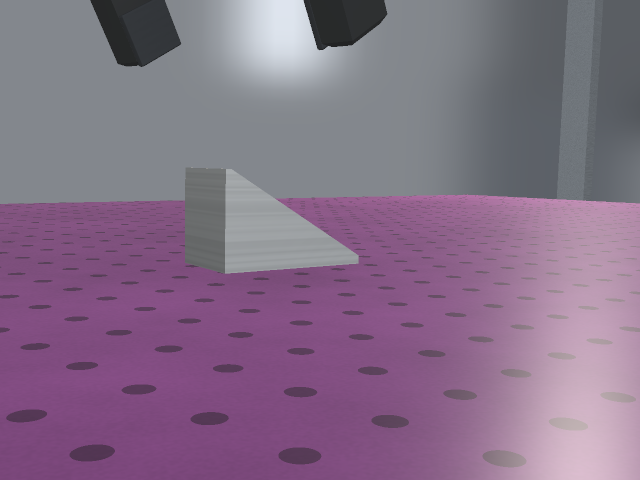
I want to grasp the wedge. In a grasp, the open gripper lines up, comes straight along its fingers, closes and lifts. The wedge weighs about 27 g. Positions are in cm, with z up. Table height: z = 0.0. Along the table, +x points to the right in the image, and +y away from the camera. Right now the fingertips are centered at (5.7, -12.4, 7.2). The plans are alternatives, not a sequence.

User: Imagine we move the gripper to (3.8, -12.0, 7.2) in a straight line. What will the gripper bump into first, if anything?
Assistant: Nothing

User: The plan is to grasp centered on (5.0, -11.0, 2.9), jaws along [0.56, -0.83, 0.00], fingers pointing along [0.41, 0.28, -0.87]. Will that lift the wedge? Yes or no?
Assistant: Yes

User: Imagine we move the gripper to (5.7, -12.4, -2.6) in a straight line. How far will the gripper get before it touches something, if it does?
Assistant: About 6.9 cm

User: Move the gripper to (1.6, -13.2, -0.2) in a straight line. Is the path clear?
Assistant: No

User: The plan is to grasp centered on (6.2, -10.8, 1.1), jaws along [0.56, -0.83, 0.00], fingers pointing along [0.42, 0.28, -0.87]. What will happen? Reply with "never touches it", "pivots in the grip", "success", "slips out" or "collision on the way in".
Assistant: success

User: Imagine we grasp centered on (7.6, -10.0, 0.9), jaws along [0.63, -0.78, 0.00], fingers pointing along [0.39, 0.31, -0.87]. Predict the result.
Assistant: It's held firmly, and lifts cleanly.

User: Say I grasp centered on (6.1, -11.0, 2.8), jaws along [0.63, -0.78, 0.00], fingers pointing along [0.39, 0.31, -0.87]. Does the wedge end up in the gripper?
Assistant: Yes

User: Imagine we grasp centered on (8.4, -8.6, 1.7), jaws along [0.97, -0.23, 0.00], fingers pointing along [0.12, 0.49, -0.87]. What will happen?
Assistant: It slips out as the fingers close.

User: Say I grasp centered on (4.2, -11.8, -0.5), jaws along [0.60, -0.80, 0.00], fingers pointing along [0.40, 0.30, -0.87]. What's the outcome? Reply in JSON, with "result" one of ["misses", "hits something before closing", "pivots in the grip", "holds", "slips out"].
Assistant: {"result": "hits something before closing"}

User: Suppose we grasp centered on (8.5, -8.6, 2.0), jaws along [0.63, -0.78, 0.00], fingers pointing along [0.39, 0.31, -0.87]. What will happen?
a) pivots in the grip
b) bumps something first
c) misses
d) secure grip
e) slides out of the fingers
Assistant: c

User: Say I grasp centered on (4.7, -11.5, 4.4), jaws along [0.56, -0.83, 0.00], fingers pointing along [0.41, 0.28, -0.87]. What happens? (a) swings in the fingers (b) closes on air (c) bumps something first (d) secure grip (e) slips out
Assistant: b
